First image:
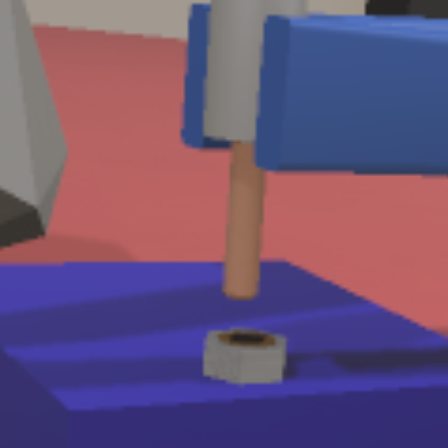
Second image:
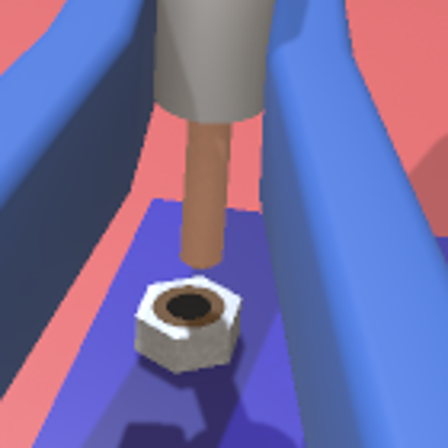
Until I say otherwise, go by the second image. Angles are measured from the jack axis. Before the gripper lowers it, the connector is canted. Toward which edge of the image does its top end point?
Right
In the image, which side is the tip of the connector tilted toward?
Left
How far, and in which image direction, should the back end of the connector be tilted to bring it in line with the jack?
2° to the left
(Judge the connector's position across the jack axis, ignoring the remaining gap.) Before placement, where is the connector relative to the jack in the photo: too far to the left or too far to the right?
It's too far to the right.
